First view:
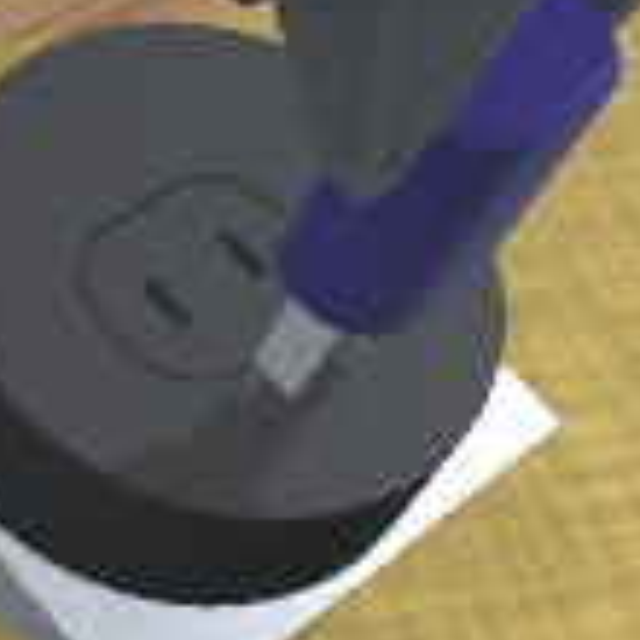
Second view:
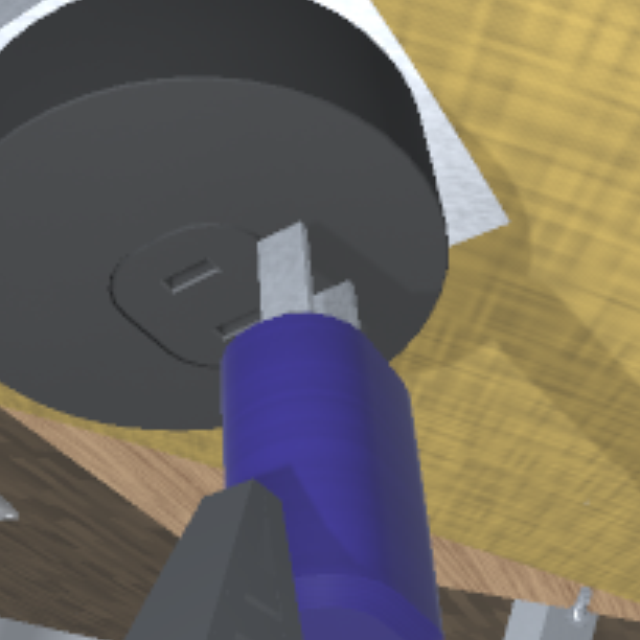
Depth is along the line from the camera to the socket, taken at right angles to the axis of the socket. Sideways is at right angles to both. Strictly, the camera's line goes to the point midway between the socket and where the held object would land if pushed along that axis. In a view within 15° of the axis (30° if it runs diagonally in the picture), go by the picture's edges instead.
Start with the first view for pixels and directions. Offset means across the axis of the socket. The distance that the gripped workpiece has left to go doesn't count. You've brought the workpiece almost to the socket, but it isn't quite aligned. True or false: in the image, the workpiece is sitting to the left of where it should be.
False

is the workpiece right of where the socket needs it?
yes

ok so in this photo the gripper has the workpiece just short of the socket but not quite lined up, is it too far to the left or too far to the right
too far to the right

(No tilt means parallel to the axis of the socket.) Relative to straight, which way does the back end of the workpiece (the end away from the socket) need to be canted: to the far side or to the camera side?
Camera side

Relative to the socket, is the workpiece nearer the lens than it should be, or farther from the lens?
Nearer

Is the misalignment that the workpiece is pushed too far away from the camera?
No
